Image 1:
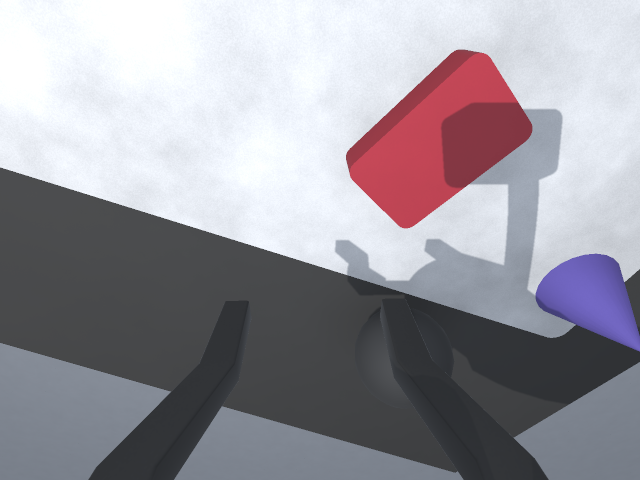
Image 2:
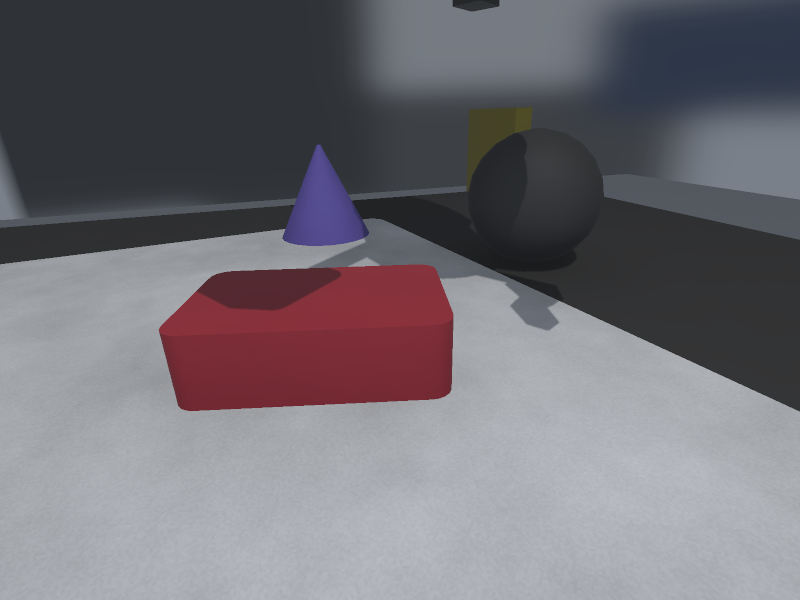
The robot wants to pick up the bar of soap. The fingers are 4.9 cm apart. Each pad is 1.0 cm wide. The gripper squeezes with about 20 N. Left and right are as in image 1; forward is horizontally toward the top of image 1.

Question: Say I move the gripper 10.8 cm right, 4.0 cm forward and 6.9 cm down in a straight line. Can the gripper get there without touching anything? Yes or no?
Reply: Yes
